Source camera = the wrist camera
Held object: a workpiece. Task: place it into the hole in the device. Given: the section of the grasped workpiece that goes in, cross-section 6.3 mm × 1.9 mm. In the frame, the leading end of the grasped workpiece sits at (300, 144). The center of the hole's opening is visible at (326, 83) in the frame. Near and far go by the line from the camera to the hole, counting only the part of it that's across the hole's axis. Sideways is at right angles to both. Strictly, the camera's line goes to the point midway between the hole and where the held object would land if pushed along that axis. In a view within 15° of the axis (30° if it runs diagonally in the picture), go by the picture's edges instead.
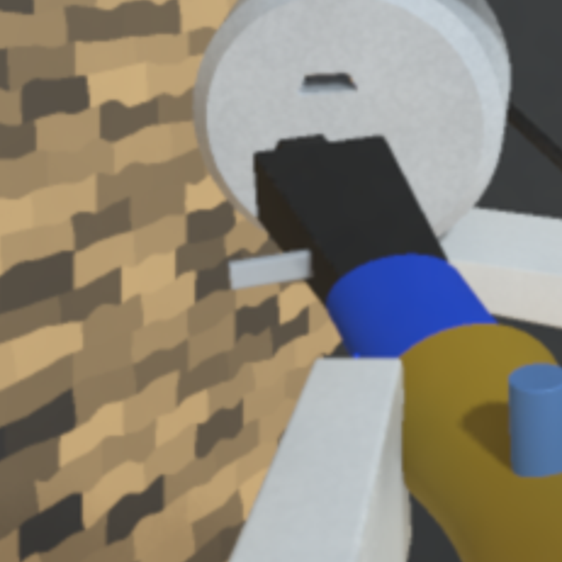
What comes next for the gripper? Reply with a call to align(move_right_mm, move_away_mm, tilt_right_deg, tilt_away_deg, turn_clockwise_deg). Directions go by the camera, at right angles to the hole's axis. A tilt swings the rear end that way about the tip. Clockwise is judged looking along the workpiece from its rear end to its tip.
align(0.0, 0.1, -16, 14, -3)
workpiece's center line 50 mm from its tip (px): (419, 333)
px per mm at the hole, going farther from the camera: 8.0
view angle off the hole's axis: 24 degrees
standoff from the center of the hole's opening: 17 mm
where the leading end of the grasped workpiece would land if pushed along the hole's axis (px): (327, 83)
